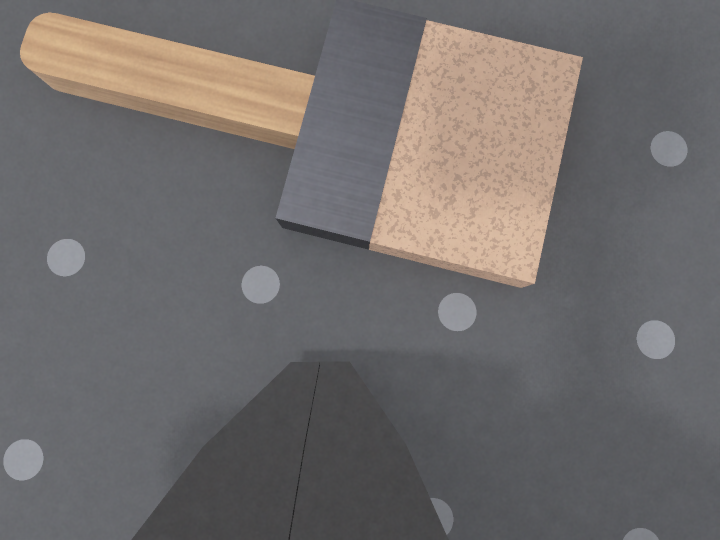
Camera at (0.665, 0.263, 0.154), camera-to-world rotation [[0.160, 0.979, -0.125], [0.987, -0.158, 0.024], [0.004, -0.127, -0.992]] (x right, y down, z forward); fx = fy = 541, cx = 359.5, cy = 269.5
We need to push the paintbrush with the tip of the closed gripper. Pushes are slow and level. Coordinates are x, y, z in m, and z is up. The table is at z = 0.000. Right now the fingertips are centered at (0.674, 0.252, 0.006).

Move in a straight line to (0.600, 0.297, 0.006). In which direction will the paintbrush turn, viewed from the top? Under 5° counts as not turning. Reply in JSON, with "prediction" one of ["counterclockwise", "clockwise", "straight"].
{"prediction": "counterclockwise"}

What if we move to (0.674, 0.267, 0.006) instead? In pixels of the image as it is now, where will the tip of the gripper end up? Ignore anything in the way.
(375, 367)

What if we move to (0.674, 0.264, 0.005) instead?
(365, 369)
